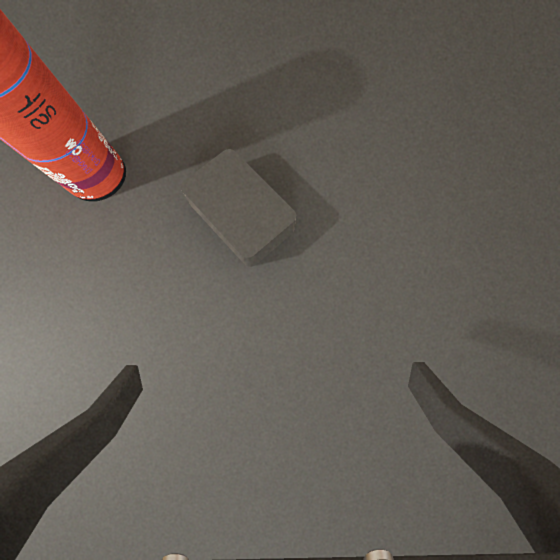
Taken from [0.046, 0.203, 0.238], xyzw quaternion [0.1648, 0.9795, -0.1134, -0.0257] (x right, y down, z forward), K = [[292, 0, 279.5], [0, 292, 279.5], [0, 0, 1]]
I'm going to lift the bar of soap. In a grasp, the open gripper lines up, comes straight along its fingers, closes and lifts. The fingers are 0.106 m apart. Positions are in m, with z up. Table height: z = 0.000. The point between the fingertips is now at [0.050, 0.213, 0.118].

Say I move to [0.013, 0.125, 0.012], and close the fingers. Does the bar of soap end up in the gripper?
No.
